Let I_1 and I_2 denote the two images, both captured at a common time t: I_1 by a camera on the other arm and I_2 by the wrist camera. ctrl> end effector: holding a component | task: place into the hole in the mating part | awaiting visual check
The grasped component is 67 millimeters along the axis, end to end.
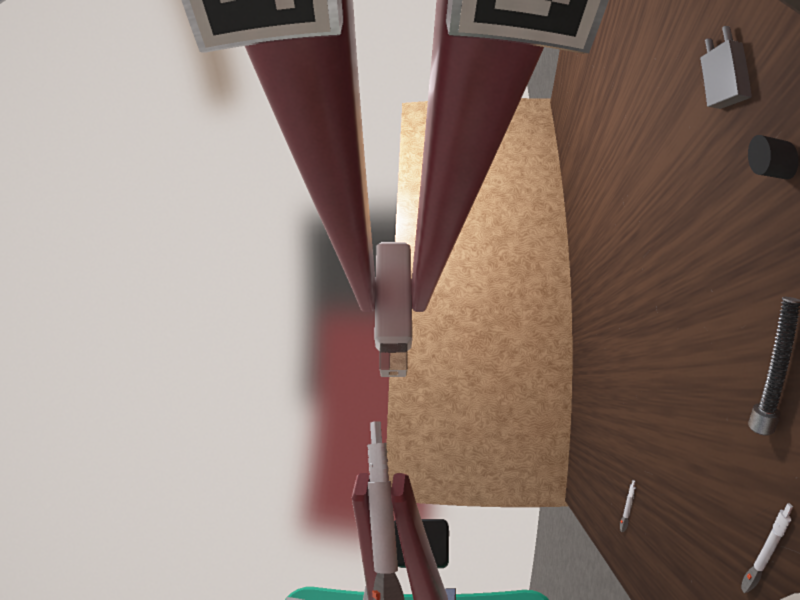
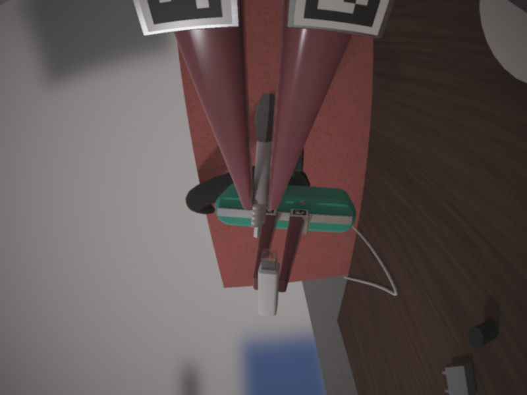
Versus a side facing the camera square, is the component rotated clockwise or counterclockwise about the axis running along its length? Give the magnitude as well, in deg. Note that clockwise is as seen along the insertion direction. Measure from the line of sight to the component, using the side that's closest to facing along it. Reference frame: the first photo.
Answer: Can't tell exactly from this view: probably between 27° clockwise and 10° counterclockwise. I'd look again from closer, or from another side.
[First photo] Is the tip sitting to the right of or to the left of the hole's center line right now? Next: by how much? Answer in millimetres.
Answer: left, 5 mm
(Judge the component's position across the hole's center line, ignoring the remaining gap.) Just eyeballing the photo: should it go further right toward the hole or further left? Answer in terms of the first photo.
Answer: It should go further right.
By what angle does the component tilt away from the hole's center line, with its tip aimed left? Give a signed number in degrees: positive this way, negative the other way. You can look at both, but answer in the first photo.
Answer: 4
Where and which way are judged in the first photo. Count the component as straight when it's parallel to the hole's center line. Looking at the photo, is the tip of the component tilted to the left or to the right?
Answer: To the left.
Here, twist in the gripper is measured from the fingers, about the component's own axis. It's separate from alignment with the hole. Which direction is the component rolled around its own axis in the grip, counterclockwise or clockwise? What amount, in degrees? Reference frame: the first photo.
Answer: Can't tell exactly from this view: somewhere between 62° clockwise and 25° clockwise. A closer look or another angle would help.
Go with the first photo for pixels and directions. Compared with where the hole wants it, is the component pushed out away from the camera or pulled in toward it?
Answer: Pushed out
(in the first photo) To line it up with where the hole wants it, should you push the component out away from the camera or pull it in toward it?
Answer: Pull in
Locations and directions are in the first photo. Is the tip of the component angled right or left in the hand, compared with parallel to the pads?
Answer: left
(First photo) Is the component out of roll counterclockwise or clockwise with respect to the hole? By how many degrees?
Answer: Can't tell exactly from this view: probably between 40° clockwise and 4° clockwise. A closer look or another angle would help.
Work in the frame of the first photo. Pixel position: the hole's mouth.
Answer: (393, 373)
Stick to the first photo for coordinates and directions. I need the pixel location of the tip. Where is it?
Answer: (375, 422)
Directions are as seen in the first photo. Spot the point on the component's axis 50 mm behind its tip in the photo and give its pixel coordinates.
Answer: (387, 582)
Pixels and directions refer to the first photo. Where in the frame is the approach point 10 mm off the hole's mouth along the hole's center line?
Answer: (393, 407)
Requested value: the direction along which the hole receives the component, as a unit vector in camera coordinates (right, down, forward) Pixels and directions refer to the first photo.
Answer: [-0.01, -0.92, 0.40]
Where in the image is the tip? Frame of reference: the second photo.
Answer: (257, 235)
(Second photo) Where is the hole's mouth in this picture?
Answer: (269, 253)
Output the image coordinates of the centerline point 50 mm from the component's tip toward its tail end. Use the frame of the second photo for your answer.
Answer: (265, 132)
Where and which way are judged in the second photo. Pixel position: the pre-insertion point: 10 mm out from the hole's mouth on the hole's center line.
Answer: (270, 236)
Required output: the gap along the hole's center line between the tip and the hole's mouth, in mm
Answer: 14 mm
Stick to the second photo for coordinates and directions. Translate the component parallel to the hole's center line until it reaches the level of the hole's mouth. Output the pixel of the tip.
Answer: (257, 259)
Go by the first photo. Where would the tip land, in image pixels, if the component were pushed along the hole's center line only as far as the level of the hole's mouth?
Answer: (375, 378)
